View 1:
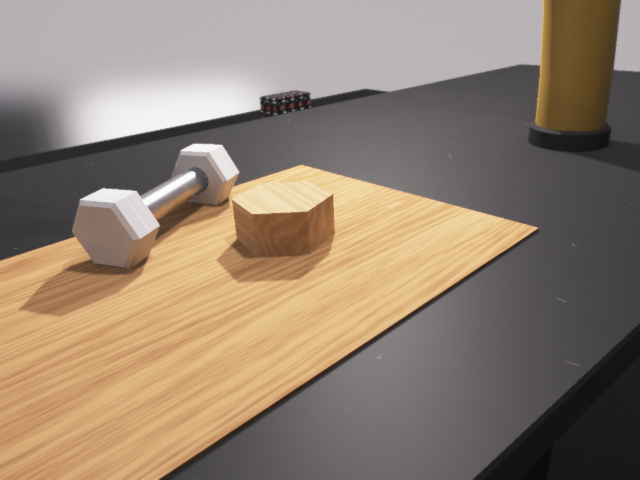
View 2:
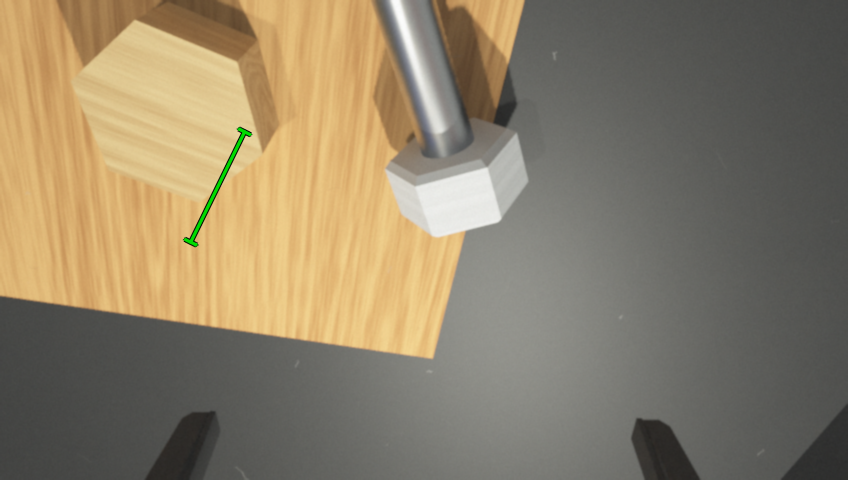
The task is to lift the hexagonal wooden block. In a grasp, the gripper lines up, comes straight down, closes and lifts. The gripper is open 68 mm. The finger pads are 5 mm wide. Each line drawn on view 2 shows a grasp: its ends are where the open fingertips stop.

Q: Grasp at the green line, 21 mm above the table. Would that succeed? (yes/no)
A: no
